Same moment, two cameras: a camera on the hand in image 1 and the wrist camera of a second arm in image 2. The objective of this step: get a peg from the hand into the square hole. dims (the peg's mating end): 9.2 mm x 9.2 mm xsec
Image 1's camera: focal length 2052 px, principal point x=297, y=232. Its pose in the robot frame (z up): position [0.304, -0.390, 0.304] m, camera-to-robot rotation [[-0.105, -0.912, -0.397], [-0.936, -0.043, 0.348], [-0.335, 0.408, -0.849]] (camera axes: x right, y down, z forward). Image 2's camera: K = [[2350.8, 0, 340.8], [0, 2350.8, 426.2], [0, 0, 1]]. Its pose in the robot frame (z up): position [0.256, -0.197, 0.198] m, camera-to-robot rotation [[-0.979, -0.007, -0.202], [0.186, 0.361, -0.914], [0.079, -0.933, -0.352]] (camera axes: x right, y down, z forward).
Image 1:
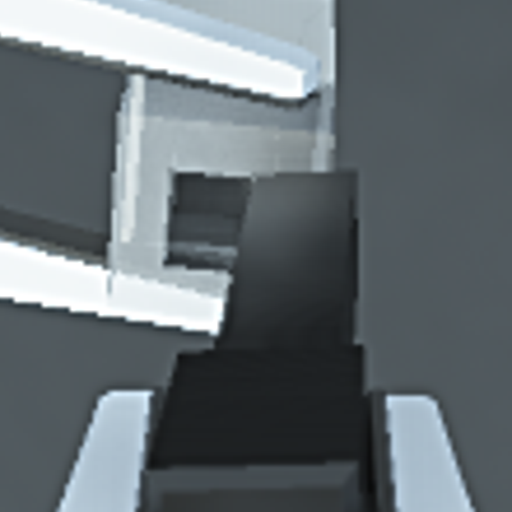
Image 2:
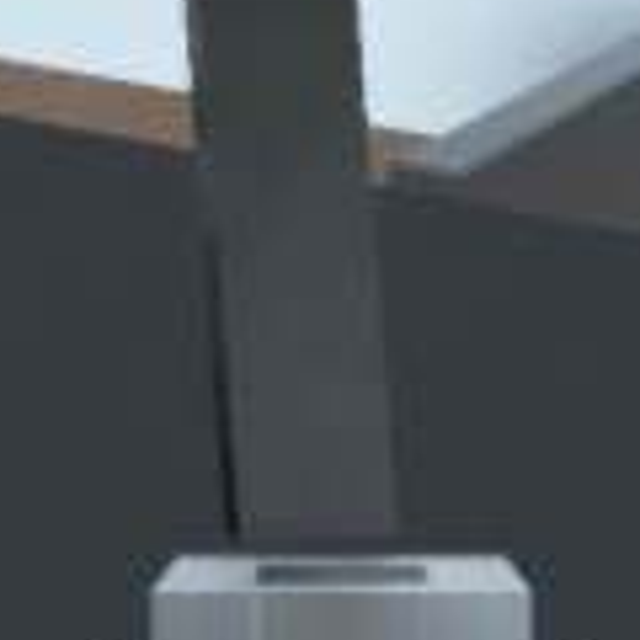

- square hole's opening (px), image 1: x=218, y=223
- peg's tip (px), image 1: x=307, y=219
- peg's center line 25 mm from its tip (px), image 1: x=293, y=314
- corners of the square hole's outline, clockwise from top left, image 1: x=170, y=170, x=275, y=180, x=265, y=276, x=163, y=266
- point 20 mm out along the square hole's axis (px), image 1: x=207, y=313
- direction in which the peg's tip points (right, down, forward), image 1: [0.05, -0.31, 0.95]
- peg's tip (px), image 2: x=308, y=531
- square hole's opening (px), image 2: x=341, y=574
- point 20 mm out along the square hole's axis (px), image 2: x=341, y=222
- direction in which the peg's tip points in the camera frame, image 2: [0.07, 0.99, 0.08]
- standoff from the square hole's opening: 1.7 mm
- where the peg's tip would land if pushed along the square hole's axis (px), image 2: x=308, y=560
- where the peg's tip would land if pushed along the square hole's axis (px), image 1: x=307, y=212

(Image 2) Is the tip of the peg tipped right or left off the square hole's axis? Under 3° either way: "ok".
right

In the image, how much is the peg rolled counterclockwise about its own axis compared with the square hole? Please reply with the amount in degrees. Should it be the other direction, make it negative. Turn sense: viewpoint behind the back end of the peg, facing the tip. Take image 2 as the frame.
9

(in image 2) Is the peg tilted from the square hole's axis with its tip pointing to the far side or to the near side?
far side

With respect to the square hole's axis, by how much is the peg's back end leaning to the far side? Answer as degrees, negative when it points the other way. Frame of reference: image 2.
-3

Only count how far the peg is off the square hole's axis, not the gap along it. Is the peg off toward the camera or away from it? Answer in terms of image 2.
away

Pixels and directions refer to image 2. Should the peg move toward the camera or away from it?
toward

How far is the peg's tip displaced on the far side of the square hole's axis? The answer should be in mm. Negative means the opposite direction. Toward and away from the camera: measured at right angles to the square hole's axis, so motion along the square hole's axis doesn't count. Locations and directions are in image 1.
-1.8
